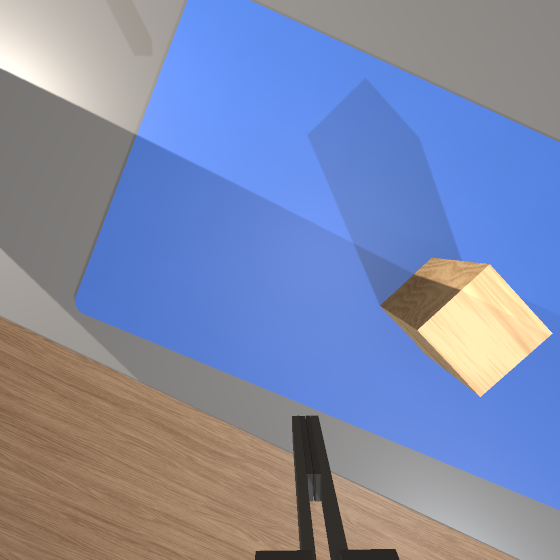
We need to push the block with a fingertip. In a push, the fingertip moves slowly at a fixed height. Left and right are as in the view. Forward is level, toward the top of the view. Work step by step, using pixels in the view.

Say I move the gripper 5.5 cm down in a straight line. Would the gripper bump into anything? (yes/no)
Path of the gripper's tip: (305, 425) to (298, 378)
Height above the table: 12.6 cm to 7.2 cm
Nothing is in the way.
Answer: no
